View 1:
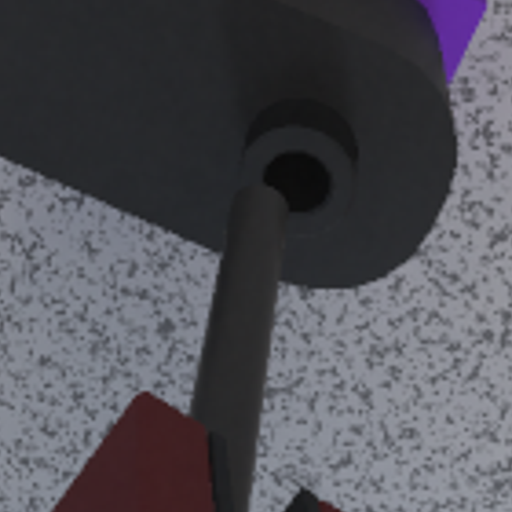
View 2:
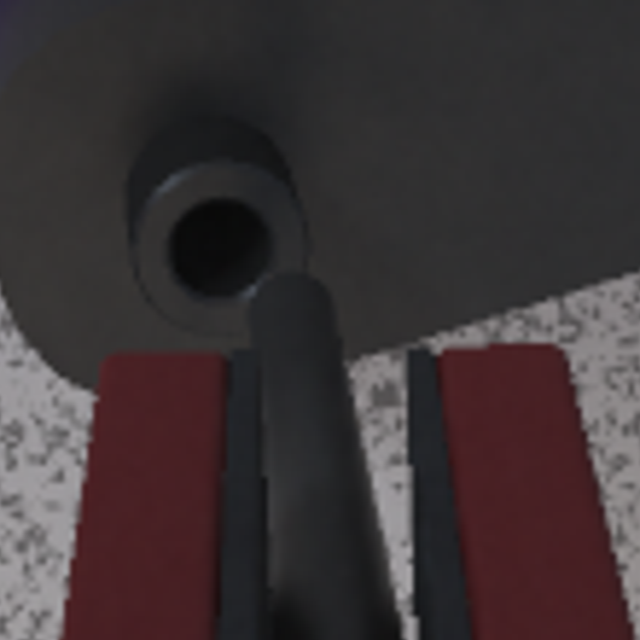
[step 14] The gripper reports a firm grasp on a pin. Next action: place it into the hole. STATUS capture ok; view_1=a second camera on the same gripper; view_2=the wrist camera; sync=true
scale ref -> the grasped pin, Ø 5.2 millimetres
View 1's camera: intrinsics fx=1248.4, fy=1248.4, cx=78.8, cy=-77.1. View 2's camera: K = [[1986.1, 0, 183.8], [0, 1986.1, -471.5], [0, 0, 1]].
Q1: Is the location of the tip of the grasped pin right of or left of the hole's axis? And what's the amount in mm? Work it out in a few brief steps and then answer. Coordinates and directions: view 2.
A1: Tip at (292, 316), hole at (221, 251)
Gap along the axis ≈ 10.0 mm
Pushed straight in, it lands at (271, 245)
Its miss has a component of 49.5 px right
Scale that way ≈ 15.79 px/mm
Offset = 49.5 / 15.79 = 3.1 mm
Answer: 3.1 mm right

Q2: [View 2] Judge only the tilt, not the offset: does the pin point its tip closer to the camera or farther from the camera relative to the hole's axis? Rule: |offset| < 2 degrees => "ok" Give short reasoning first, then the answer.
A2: If it were straight, the pin would be seen about 26° from end-on
It's seen about 17° from end-on
Its rear end leans 26 - 17 = 9° closer to the camera, so its tip points farther from the camera
Answer: Farther

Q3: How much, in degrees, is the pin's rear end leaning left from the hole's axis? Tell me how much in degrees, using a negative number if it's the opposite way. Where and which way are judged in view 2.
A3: 3
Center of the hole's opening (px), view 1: (296, 183)
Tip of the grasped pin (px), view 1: (259, 208)
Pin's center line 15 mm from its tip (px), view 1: (241, 317)
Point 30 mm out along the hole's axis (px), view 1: (274, 346)
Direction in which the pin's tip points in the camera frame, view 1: [0.23, -0.37, 0.90]
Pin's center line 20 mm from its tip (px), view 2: (309, 442)
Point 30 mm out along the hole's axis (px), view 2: (283, 512)
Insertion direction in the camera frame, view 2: [-0.08, -0.06, 1.00]
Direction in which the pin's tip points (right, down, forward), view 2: [0.01, 0.09, 1.00]
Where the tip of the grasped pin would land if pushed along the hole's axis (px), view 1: (268, 165)

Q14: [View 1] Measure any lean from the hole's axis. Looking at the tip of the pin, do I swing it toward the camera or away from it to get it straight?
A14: Away

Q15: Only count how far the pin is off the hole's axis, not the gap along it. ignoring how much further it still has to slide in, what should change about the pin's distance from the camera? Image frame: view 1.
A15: make it farther

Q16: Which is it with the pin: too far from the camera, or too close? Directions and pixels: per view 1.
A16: Too close to the camera, 1.3 mm.
